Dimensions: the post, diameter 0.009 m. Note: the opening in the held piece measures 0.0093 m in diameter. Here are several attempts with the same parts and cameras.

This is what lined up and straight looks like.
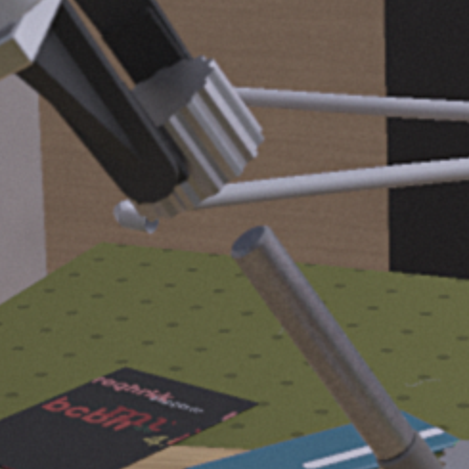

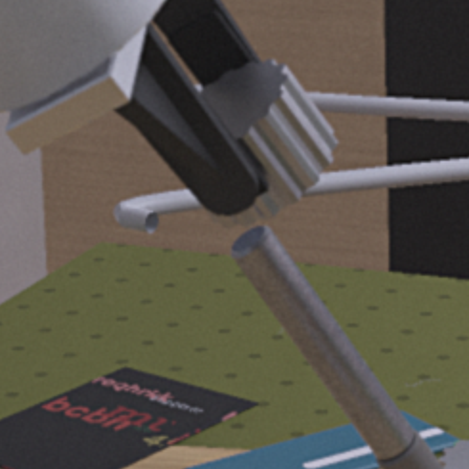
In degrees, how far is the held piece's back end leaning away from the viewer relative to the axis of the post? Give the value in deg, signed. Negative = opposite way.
-5

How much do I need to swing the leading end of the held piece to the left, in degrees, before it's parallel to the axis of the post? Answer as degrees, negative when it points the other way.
2

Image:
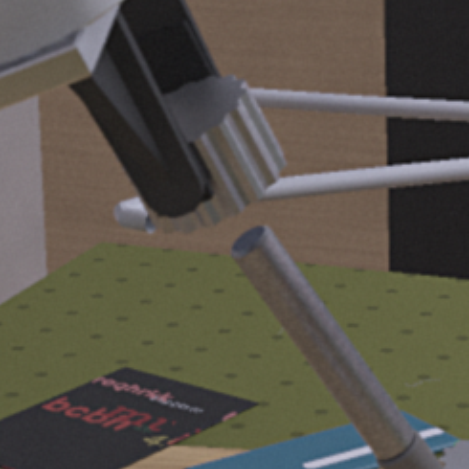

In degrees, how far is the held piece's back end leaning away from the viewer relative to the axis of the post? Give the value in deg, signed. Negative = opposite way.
-3

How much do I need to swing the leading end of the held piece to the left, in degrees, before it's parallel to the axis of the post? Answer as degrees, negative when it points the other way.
-6

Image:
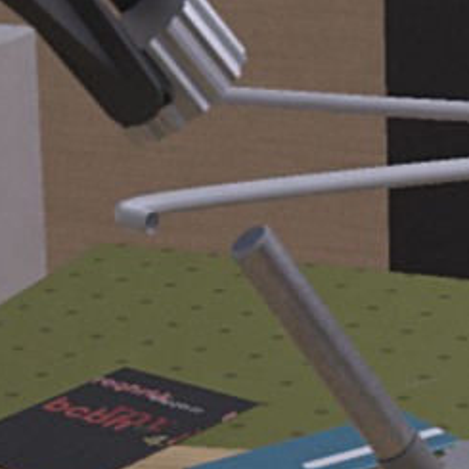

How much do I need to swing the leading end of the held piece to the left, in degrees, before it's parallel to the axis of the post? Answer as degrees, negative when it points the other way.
3

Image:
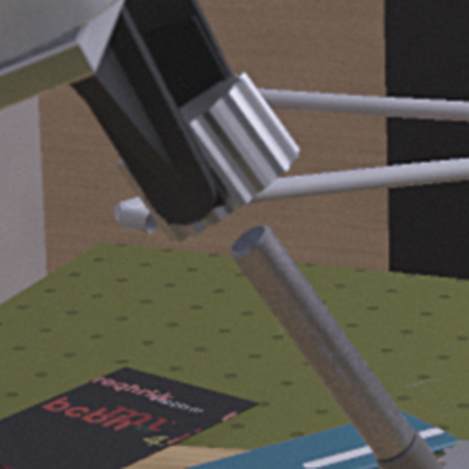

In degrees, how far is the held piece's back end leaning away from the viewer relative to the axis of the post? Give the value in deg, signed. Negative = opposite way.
12

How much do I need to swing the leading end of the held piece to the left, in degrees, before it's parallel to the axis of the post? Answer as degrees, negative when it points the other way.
0

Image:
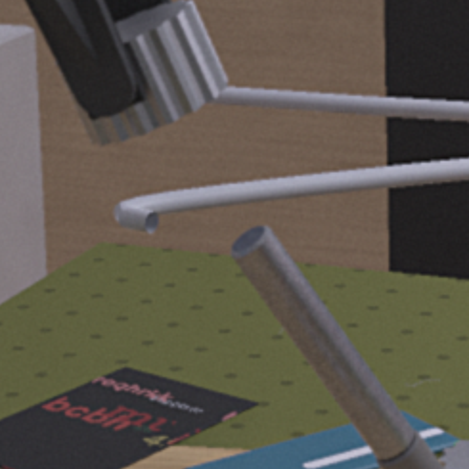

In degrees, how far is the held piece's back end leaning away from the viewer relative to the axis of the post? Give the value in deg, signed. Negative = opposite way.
8

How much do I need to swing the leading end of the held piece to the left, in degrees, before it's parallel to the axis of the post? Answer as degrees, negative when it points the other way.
-11

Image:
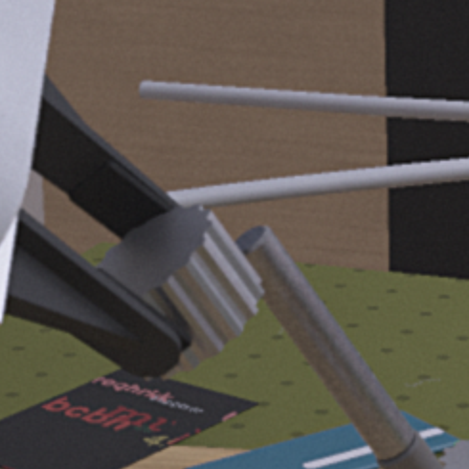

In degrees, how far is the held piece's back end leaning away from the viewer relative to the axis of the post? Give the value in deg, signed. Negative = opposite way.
-2

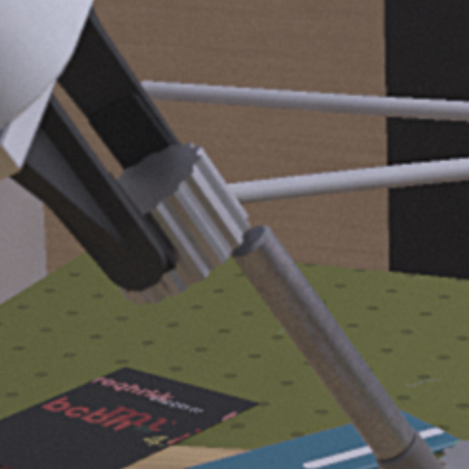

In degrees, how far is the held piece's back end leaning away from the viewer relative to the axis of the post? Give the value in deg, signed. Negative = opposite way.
1

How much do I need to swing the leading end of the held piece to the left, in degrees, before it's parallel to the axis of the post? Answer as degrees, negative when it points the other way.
-1
